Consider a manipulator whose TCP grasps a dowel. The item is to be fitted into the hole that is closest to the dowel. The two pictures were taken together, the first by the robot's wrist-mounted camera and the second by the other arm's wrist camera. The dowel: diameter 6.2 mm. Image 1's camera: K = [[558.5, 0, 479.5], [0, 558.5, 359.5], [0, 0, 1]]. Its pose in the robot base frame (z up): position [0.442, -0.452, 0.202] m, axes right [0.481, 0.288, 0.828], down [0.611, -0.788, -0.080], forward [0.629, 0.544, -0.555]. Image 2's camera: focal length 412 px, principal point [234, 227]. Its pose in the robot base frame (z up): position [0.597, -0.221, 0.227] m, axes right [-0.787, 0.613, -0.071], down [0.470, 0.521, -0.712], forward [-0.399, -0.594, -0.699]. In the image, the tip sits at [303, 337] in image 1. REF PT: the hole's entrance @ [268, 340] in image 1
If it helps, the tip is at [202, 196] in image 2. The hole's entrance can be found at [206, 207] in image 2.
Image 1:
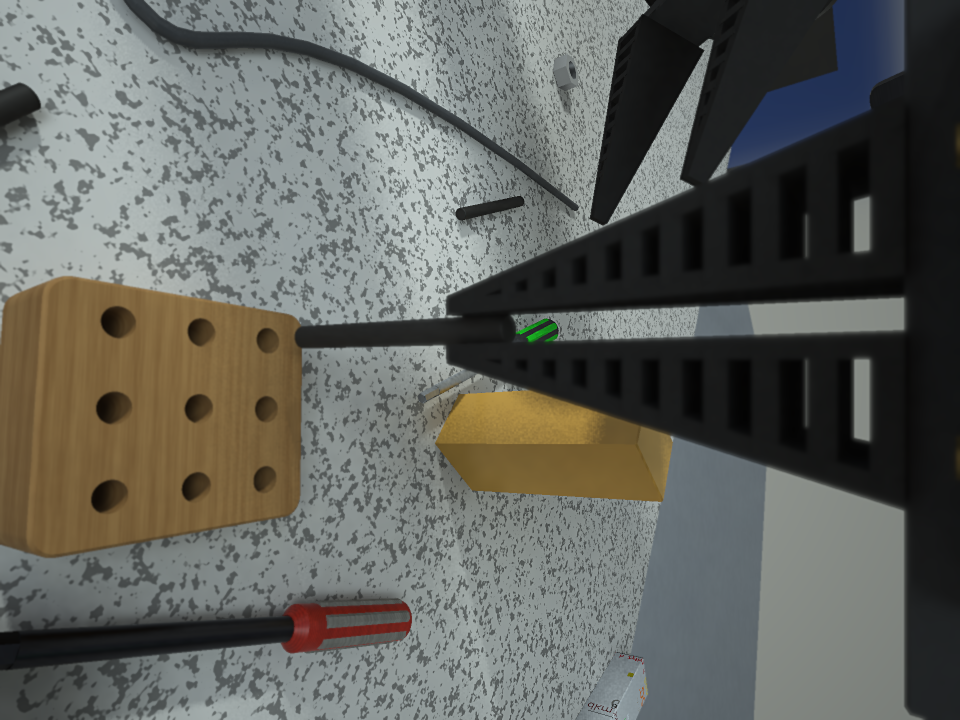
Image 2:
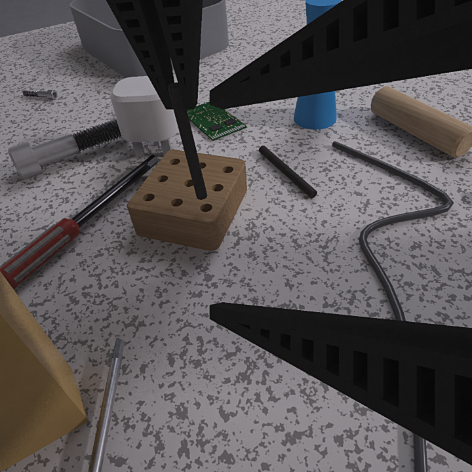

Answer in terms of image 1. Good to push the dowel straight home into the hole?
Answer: No. Swing the dowel's tail end 4° up in the image, pivoting on its tip. Shift the dowel 0.6 mm up in the image and 3.0 mm towards the camera. Then slide it straight in.
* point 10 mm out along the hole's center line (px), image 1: [291, 337]
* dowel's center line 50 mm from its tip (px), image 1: [449, 331]
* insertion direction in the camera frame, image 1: [-0.83, 0.08, 0.55]
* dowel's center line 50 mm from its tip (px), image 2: [181, 115]
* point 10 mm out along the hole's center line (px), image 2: [204, 194]
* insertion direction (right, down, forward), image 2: [0.07, 0.71, 0.70]
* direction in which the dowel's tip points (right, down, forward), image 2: [0.14, 0.72, 0.67]
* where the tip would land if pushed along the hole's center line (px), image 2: [204, 211]
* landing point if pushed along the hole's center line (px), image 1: [277, 341]
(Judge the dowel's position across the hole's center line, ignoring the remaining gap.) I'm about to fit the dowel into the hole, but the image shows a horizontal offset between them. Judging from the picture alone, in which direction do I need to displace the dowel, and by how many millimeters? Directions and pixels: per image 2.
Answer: Right, 1.3 mm.
